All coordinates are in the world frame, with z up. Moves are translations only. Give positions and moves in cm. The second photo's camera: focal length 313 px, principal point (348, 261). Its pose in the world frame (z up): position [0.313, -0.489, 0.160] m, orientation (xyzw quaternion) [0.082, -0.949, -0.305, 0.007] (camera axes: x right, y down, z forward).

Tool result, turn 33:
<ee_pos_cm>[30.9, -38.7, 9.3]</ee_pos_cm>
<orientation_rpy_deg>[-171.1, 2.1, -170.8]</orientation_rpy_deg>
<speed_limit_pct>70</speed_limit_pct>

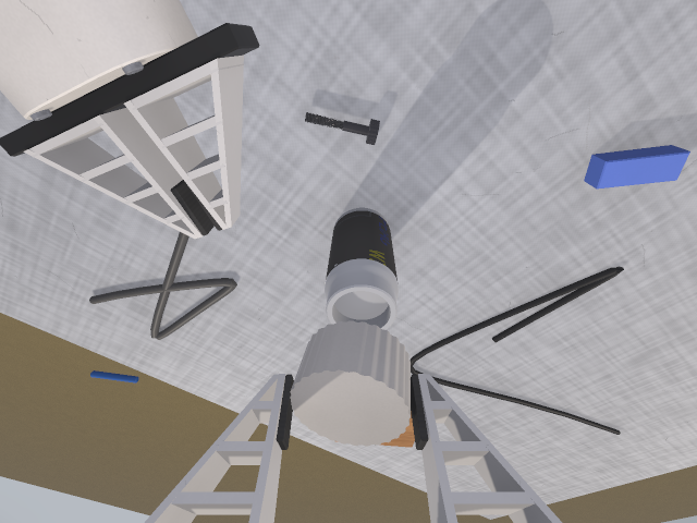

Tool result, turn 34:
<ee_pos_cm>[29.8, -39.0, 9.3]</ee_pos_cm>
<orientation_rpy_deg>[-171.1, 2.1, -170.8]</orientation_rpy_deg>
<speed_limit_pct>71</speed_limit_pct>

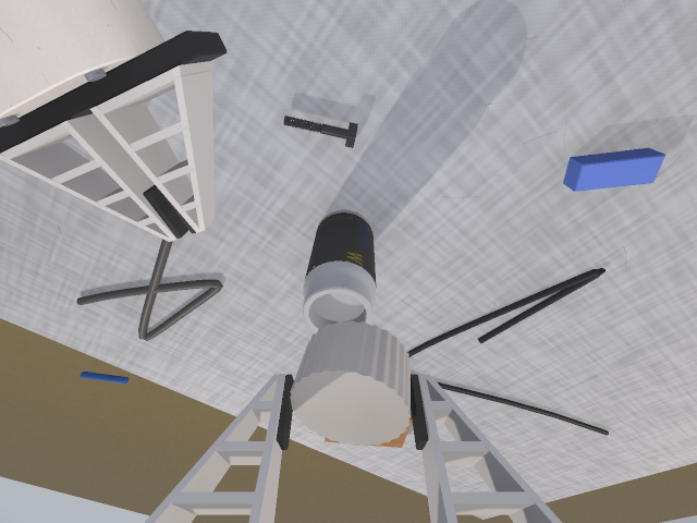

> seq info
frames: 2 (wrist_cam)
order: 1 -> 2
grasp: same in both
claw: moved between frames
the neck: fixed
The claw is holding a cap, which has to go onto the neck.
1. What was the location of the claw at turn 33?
[30.9, -38.7, 9.3]
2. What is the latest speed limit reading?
71%
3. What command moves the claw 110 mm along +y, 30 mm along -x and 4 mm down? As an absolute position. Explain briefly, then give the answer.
Now at [29.8, -39.0, 9.3]
Move by [-3.0, 11.0, -0.4]
x: 29.8 - 3.0 = 26.8
y: -39.0 + 11.0 = -28.0
z: 9.3 - 0.4 = 8.9
Answer: [26.8, -28.0, 8.9]
